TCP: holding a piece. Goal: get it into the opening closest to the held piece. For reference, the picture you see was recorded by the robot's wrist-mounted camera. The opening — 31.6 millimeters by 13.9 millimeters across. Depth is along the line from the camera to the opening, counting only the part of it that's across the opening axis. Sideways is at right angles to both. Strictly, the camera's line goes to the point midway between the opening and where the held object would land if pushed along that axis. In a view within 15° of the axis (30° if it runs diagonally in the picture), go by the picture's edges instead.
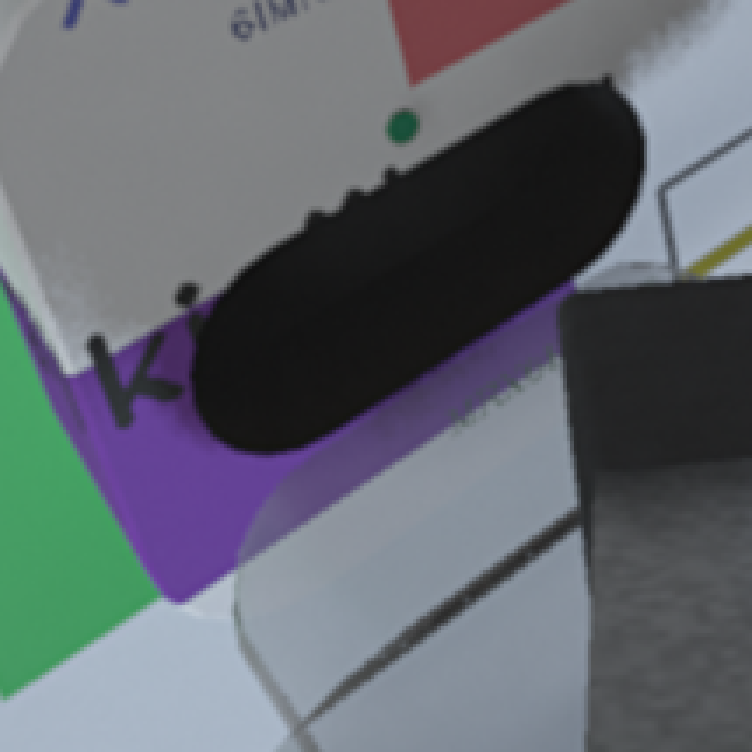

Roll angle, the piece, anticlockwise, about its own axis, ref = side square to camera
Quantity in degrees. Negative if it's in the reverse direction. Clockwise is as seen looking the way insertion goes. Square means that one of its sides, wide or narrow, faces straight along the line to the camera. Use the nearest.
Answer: -21
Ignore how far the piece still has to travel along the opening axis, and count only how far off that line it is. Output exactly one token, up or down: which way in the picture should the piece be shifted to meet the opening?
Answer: up
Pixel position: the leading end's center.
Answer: [484, 454]
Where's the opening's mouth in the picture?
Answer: [437, 262]
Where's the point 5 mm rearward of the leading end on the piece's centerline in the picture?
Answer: [537, 508]
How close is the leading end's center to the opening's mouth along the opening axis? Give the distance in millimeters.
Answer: 8.9 mm
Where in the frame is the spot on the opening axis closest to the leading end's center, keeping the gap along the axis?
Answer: [525, 343]
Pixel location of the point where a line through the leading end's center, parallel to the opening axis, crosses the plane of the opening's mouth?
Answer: [399, 364]
